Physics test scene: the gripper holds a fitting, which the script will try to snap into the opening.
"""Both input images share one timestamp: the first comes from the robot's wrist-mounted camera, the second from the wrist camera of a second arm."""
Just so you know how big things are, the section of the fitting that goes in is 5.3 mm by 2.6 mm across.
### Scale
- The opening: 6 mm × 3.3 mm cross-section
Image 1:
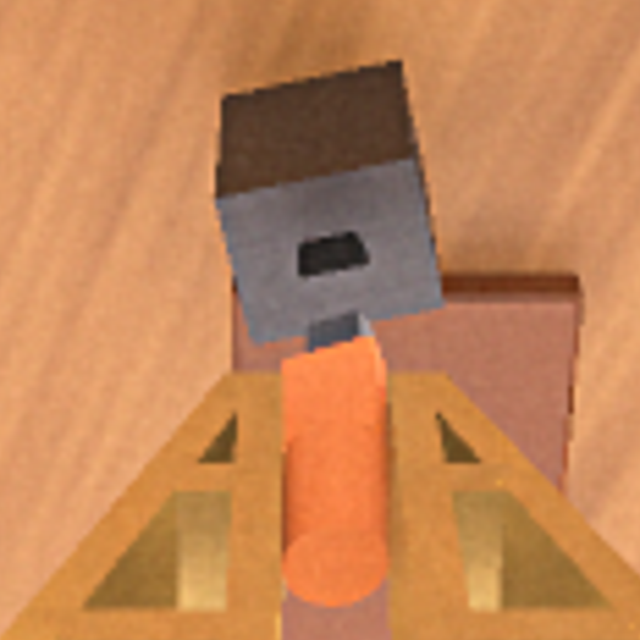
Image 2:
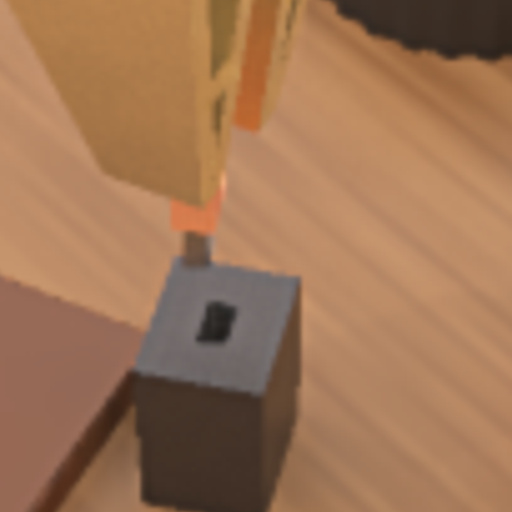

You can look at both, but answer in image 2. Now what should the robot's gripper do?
Twist the fitting 6 deg clockwise, as seen from its tail end. Shift the fitting 0.0015 m right. Then guide it straight in.
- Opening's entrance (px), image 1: (331, 254)
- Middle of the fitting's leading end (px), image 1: (337, 330)
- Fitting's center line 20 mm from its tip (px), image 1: (336, 466)
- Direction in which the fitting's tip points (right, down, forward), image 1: [0.02, -0.51, 0.86]
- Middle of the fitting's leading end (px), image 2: (200, 252)
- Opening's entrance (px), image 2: (217, 323)
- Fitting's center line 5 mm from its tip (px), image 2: (199, 217)
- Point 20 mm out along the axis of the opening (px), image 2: (213, 189)
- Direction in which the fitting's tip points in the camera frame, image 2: [-0.07, 0.70, 0.71]
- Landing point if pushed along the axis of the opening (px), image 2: (202, 320)
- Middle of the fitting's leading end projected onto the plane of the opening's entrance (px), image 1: (335, 271)

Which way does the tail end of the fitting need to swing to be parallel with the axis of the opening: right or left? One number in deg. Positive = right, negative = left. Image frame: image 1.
+1
